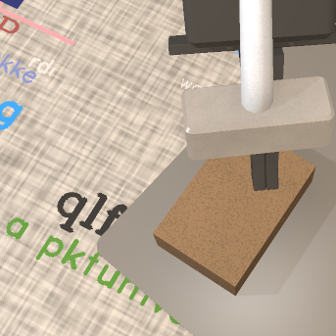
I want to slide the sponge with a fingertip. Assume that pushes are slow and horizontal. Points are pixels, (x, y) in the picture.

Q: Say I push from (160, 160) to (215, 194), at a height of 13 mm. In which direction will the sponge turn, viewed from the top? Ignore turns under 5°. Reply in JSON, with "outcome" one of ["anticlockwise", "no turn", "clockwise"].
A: {"outcome": "no turn"}
